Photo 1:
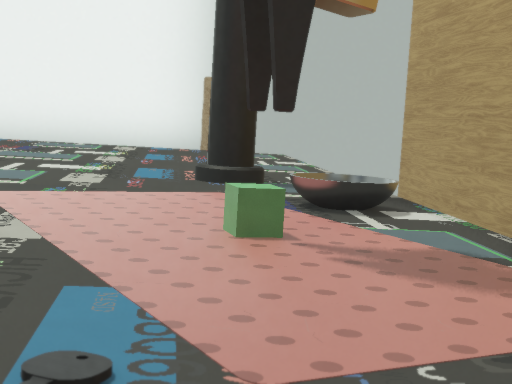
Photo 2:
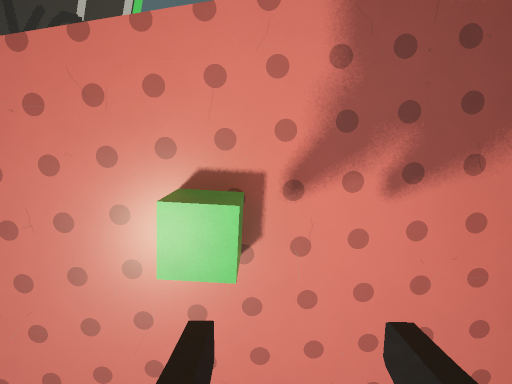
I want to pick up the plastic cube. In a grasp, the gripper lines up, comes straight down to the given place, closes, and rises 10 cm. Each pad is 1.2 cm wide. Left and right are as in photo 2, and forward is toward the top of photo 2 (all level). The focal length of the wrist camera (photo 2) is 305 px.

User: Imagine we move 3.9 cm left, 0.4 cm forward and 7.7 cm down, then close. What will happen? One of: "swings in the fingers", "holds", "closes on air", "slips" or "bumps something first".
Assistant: holds

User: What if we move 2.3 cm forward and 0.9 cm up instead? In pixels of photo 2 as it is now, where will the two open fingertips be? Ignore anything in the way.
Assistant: [205, 269] and [409, 270]

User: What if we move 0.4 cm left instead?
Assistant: [196, 338] and [366, 339]

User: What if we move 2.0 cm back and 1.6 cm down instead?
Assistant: [223, 364] and [359, 365]

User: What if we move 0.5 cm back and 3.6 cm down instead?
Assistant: [228, 289] and [344, 290]

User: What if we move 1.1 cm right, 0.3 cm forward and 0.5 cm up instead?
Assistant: [255, 341] and [437, 343]
